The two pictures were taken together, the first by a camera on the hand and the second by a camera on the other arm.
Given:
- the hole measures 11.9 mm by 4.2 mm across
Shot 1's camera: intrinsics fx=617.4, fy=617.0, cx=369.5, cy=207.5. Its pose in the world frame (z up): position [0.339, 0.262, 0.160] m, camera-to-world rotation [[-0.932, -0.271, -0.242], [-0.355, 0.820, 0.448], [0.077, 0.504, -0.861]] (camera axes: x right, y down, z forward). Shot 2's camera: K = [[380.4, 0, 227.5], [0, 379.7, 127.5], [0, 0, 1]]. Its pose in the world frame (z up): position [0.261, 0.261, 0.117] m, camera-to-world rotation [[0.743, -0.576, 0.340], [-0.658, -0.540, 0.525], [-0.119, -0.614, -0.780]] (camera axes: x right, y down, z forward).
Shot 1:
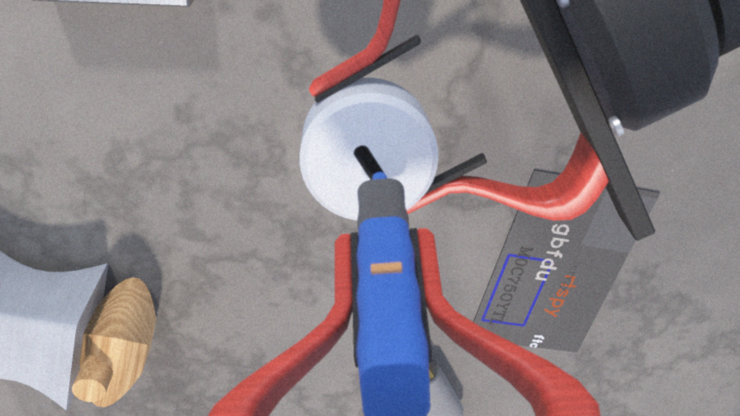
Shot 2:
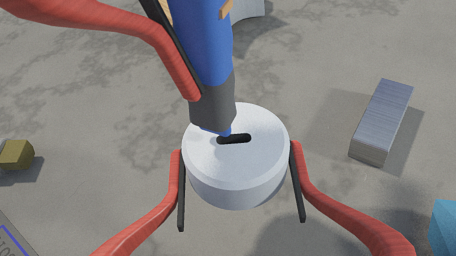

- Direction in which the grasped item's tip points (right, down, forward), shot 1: [-0.02, -0.47, 0.88]

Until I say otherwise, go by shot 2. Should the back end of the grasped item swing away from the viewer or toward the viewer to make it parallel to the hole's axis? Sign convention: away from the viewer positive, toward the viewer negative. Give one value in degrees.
-2

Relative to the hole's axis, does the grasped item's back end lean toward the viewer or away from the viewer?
Away
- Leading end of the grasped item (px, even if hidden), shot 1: [380, 191]

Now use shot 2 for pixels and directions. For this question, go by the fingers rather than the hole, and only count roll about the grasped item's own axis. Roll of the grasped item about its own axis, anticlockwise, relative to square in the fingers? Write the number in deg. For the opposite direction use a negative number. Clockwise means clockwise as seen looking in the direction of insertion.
0
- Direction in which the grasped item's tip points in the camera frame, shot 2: [0.05, 0.64, 0.76]
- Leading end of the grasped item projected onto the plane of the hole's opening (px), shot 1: [379, 182]
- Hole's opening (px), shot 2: [233, 138]
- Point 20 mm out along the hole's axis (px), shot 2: [230, 98]

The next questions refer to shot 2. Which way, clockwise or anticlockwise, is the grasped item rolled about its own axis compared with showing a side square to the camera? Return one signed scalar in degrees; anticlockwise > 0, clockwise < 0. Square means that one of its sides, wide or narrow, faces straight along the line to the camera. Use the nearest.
-30
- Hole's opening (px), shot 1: [369, 164]
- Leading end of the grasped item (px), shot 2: [215, 129]

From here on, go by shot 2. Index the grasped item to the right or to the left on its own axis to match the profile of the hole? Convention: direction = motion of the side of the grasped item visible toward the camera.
Right
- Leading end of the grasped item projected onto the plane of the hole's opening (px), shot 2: [216, 139]

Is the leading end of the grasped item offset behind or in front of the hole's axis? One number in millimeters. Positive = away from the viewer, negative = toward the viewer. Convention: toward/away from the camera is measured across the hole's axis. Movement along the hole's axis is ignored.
+0.7

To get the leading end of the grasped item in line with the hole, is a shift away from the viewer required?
No

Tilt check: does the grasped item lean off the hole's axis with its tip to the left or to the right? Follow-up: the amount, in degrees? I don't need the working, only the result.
1° left

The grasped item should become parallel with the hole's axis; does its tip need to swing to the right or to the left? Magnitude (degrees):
1° right
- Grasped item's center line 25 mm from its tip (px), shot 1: [384, 241]
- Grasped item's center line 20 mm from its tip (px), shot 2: [209, 84]
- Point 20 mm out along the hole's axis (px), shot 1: [374, 198]
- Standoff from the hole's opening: 5.4 mm

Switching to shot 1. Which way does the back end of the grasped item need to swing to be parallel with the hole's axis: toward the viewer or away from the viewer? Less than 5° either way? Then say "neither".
neither
